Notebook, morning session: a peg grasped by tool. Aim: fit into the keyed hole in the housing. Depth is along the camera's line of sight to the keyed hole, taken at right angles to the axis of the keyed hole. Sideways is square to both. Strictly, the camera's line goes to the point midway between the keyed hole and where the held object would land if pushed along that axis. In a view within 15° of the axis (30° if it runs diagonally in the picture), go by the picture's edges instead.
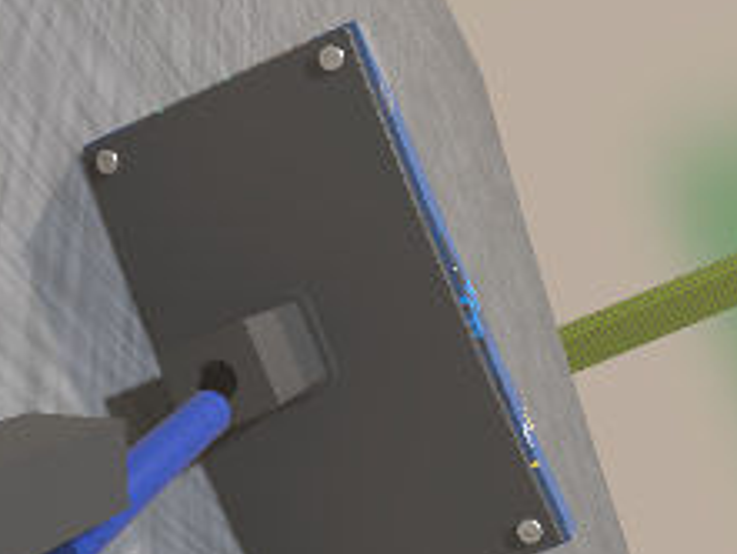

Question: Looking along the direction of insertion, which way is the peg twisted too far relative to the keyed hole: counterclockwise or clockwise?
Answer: clockwise
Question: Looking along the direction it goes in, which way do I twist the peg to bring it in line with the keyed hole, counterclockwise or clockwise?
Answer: Twist it 23° counterclockwise.
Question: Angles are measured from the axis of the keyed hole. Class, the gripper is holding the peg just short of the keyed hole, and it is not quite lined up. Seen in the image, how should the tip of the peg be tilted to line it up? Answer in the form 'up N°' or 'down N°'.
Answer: down 5°
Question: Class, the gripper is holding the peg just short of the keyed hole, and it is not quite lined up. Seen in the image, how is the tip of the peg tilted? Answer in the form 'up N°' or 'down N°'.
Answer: up 5°
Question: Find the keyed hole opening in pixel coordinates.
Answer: [216, 381]
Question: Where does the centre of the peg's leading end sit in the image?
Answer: [209, 412]
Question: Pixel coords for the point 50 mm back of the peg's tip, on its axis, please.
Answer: [109, 503]
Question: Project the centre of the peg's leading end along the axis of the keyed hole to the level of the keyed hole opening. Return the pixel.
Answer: [227, 402]
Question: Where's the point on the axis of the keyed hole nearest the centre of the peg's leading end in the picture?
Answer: [197, 390]
